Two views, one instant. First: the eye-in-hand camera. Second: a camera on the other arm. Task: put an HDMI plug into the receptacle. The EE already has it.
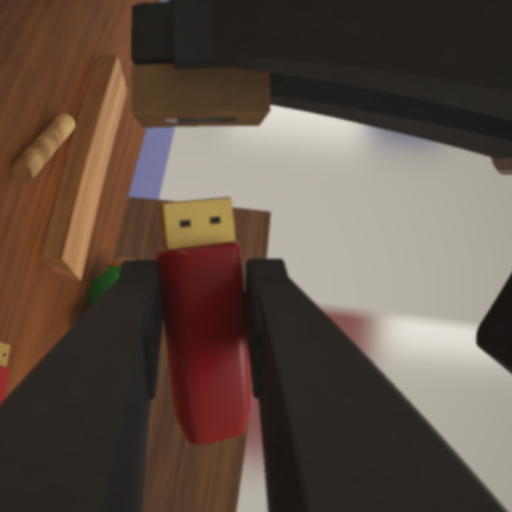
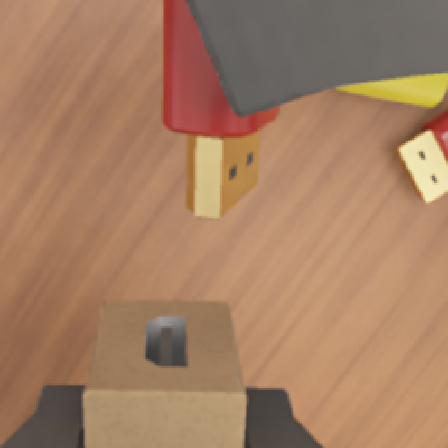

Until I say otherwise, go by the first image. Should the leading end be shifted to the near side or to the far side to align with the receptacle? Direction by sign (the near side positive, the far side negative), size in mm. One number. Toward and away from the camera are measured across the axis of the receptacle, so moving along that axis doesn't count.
-5.9
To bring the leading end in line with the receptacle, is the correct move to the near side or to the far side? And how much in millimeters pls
Far side, 5.9 mm
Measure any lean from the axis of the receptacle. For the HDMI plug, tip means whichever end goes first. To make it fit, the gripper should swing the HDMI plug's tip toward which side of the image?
Right
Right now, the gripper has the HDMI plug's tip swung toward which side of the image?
Left
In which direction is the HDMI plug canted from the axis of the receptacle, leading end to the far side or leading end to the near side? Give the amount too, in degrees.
0 degrees
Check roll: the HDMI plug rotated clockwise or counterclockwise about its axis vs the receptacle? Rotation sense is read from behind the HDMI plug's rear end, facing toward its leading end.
Clockwise
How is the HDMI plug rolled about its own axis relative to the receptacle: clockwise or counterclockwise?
Clockwise
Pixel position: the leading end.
(194, 200)
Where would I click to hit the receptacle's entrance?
(201, 120)
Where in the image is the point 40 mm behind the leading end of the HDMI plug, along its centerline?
(212, 394)
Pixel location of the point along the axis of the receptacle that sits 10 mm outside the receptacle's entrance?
(202, 167)
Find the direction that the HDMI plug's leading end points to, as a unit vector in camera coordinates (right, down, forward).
[-0.10, -0.98, -0.19]
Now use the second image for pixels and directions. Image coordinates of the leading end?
(220, 199)
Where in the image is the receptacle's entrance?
(165, 339)
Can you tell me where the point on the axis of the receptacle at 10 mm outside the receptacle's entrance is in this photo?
(166, 259)
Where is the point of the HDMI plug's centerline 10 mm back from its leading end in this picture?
(223, 112)
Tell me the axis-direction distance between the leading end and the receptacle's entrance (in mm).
16.7 mm
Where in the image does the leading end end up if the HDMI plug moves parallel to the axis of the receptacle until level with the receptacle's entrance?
(214, 335)
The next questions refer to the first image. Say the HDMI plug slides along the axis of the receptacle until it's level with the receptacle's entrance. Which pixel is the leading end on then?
(192, 115)
